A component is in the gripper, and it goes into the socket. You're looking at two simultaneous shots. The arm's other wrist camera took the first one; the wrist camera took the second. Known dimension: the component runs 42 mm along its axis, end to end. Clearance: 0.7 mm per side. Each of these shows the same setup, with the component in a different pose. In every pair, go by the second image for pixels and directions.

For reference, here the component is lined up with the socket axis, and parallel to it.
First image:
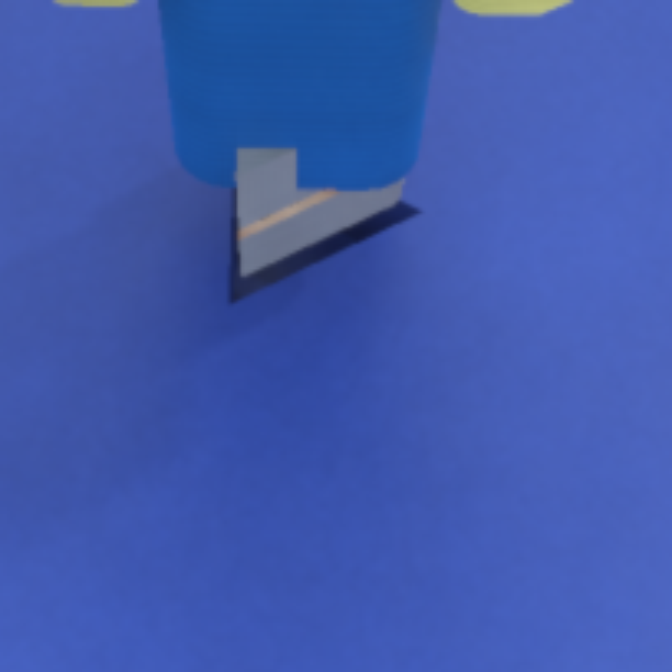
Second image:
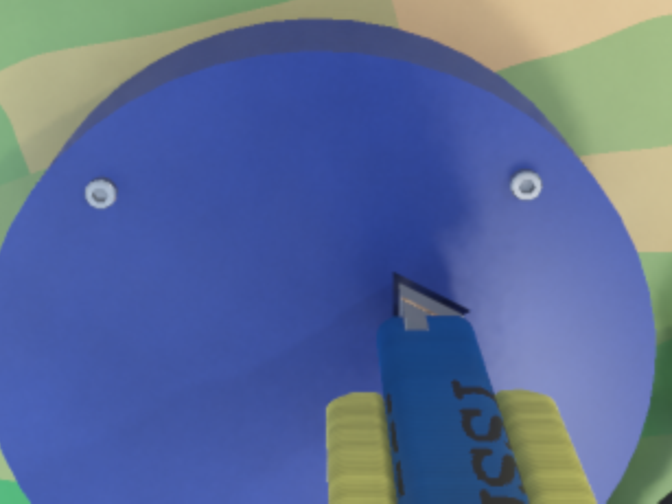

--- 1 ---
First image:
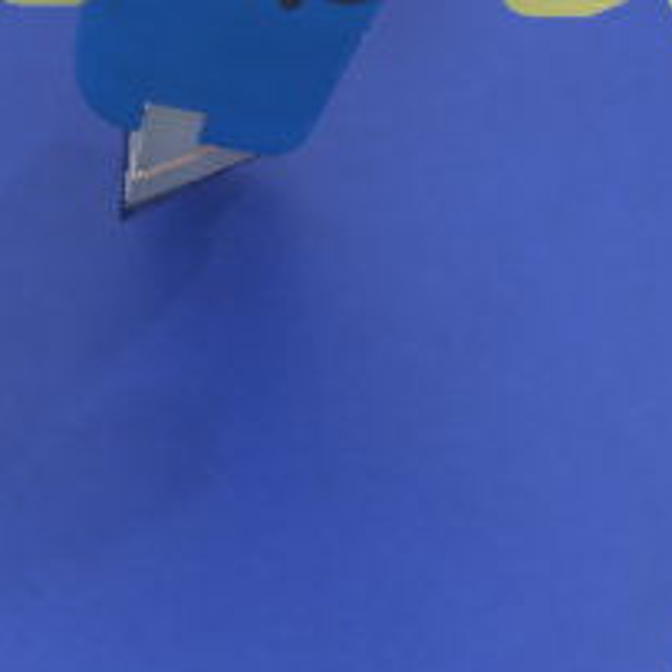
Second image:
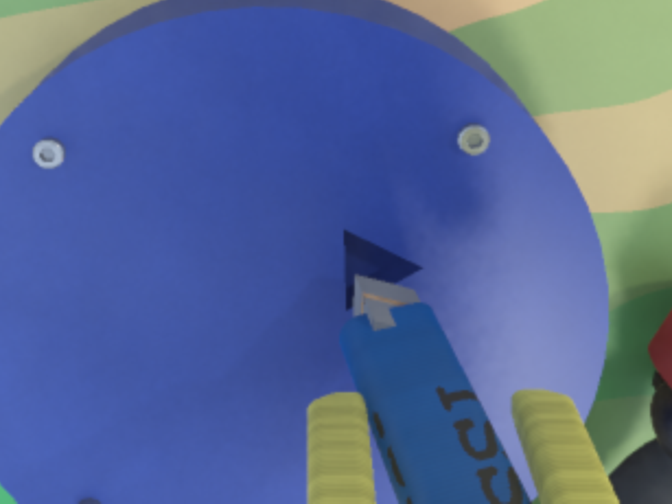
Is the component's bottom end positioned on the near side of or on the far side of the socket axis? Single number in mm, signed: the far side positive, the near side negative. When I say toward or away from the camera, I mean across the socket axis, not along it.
+2
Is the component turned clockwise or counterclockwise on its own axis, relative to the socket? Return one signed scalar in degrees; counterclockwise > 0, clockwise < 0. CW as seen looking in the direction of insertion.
-1
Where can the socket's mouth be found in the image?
[371, 269]
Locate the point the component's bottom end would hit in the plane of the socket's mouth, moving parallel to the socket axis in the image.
[371, 284]

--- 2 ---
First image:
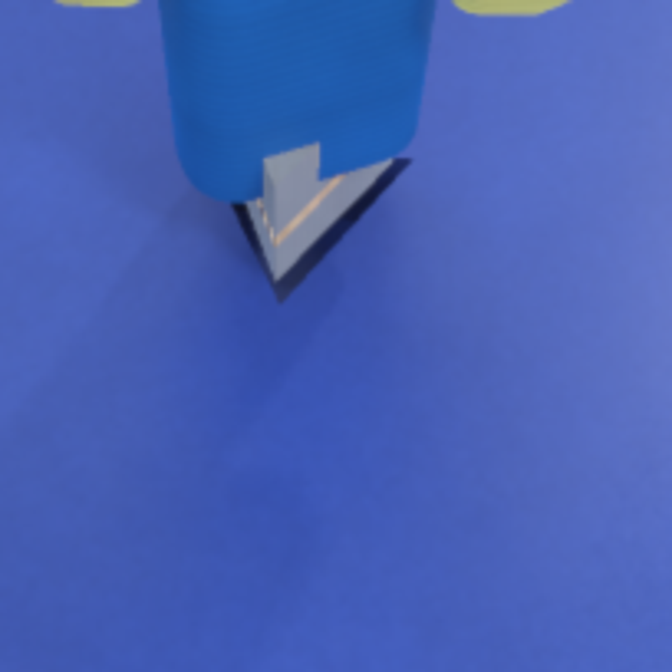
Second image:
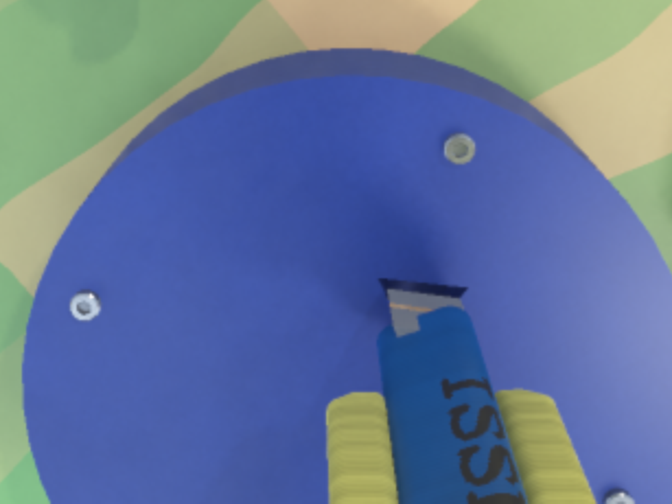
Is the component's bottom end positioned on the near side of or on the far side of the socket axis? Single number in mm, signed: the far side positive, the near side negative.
0
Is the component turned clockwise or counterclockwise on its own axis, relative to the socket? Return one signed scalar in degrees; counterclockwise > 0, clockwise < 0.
-3
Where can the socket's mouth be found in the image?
[419, 307]
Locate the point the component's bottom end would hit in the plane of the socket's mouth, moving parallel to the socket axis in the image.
[419, 308]
